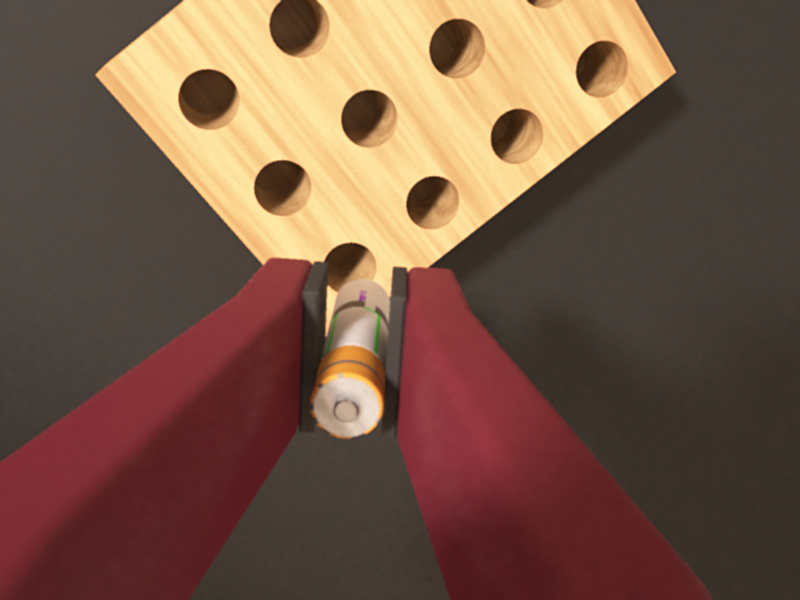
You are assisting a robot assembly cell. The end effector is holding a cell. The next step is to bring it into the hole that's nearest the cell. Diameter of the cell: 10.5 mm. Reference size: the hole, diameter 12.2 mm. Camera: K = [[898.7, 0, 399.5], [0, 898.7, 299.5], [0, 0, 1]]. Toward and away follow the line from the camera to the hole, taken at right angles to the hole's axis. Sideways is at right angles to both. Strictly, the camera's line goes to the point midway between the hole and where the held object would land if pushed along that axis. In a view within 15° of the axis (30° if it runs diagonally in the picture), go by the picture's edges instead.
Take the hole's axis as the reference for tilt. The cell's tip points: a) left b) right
b
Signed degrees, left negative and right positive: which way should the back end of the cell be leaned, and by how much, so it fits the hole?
+11°
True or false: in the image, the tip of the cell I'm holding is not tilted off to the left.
True
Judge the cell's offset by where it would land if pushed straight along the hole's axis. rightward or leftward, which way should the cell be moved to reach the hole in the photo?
rightward
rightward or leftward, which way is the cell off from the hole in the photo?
leftward
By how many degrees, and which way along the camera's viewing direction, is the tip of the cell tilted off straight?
6° away from the camera
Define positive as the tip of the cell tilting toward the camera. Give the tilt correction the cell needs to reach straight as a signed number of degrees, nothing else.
6
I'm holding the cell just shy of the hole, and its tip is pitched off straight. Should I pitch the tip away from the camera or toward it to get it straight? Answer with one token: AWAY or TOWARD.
TOWARD
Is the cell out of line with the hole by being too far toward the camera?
Yes
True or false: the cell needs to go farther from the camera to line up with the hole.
True
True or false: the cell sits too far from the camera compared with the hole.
False
